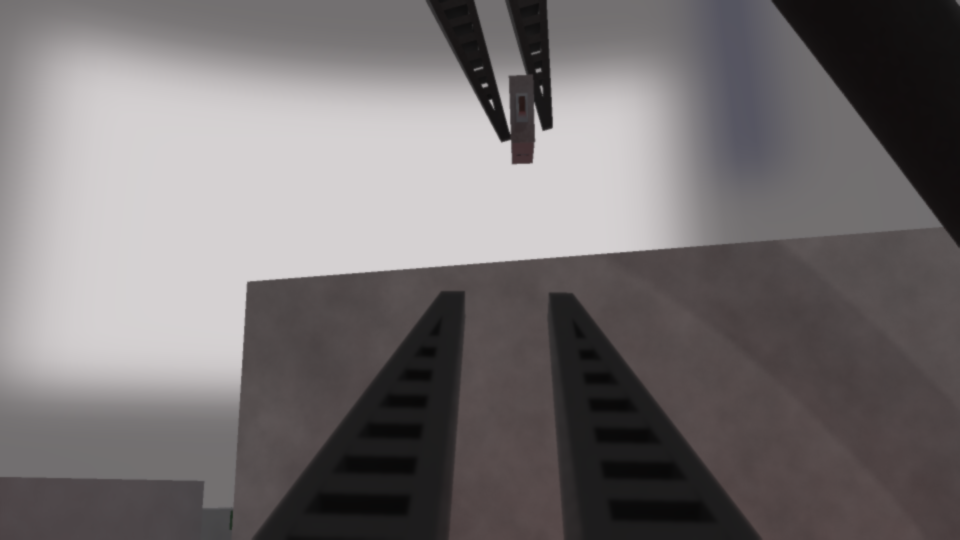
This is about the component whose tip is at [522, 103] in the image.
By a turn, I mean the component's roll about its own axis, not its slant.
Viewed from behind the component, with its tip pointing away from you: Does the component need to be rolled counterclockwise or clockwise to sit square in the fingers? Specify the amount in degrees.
13.3 degrees clockwise

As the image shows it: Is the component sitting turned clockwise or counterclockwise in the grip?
clockwise

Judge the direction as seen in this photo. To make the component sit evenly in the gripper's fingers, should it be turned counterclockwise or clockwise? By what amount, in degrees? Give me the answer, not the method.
13.3 degrees counterclockwise
